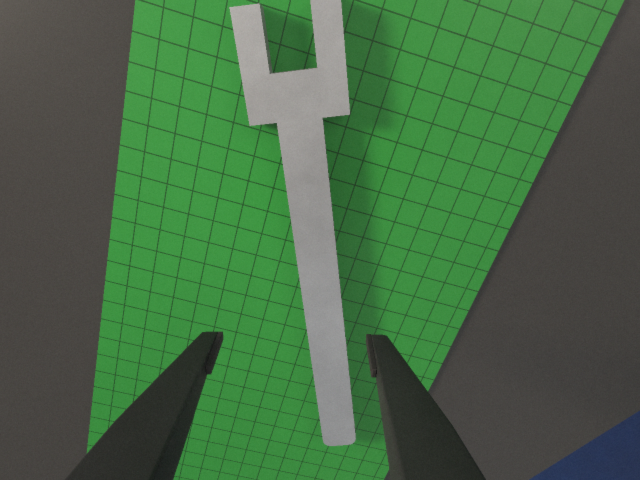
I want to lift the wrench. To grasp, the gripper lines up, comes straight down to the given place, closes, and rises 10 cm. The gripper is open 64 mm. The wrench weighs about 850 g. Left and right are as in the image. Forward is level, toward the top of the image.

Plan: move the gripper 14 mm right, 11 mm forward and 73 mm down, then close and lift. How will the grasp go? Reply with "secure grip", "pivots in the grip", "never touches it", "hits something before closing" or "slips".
secure grip

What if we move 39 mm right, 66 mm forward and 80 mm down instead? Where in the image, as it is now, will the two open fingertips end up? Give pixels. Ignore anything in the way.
[313, 151] and [427, 153]

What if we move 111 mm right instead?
[471, 336] and [614, 338]

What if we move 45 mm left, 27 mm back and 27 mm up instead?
[106, 427] and [260, 429]

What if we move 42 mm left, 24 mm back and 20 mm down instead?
[154, 351] and [278, 353]
